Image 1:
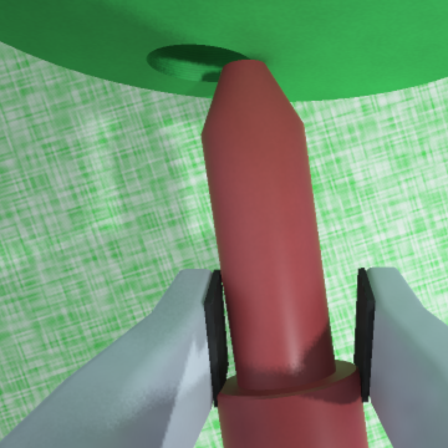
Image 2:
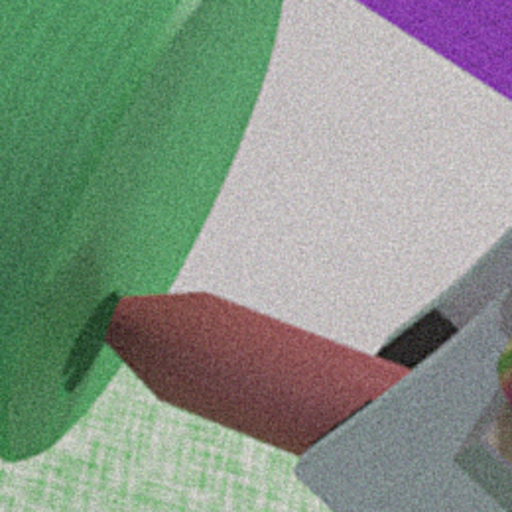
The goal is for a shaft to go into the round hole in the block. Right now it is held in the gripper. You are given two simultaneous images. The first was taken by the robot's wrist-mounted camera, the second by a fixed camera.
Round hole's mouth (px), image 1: (202, 64)
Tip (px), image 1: (244, 67)
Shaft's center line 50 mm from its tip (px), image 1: (279, 318)
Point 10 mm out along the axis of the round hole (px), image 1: (203, 117)
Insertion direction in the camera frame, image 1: [-0.01, -1.00, -0.08]
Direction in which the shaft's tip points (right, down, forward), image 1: [-0.13, -0.99, -0.09]
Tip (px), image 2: (114, 319)
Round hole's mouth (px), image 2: (88, 345)
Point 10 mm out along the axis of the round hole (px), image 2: (141, 371)
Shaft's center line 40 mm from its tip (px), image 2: (338, 407)
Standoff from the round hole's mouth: 1 mm
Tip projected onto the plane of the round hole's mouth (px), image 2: (111, 317)
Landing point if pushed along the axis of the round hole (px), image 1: (244, 64)
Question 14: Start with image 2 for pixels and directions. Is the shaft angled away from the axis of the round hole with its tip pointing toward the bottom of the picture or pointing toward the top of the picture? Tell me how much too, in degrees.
Down, 4.5°
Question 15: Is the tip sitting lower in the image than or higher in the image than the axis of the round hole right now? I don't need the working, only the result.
Higher
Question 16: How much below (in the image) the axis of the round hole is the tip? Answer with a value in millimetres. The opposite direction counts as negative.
-6
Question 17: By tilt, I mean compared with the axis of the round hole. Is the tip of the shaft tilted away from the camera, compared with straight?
No
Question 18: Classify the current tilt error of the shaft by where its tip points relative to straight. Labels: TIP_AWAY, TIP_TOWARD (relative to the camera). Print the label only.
TIP_TOWARD
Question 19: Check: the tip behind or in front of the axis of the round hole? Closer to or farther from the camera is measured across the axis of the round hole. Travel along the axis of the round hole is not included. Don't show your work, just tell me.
Behind
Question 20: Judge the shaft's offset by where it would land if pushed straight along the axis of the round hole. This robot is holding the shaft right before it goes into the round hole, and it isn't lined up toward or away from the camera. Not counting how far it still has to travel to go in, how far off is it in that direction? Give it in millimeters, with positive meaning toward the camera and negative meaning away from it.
-6 mm
